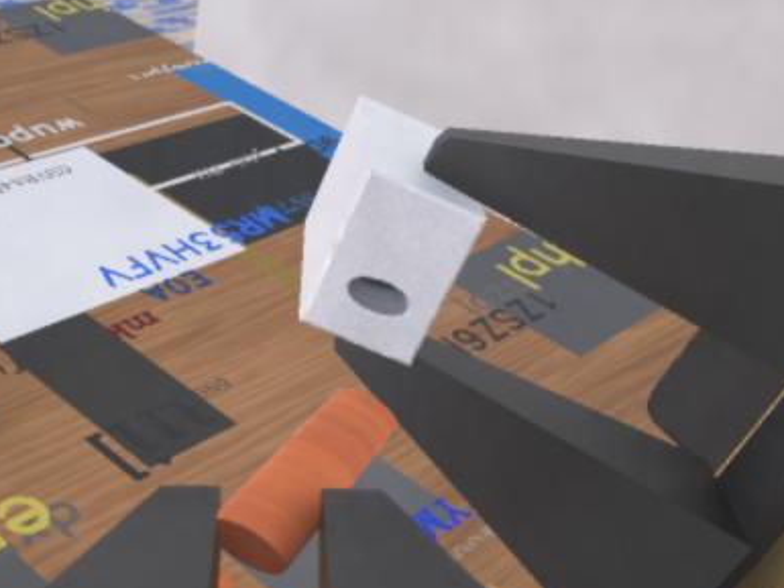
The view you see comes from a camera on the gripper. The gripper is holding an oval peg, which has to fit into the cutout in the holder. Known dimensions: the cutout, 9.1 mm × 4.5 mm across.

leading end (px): x=366, y=409
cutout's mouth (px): x=378, y=297
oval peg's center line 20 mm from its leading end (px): x=310, y=473
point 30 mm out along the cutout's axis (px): x=387, y=388
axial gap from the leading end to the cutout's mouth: 31.2 mm
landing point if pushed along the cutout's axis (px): x=360, y=312
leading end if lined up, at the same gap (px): x=388, y=392

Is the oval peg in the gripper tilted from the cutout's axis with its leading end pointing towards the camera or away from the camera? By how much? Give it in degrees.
away, 8°

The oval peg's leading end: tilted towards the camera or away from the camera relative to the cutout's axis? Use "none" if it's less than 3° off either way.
away

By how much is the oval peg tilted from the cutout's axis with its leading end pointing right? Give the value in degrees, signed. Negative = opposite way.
17

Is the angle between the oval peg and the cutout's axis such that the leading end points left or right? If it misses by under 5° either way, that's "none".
right

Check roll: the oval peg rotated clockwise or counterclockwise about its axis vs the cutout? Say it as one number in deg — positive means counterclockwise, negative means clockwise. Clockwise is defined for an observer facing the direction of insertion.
-2

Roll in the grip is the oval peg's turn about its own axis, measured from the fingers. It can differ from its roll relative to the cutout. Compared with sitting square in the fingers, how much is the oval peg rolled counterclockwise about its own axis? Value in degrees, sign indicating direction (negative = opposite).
-24

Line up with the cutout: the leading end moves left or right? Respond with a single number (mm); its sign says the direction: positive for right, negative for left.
2.6

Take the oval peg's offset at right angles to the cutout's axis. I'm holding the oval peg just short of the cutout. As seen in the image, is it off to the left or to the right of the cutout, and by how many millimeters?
To the left, 2.6 mm

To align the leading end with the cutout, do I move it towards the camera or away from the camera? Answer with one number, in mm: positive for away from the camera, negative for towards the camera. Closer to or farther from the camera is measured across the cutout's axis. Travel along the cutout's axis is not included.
-1.8
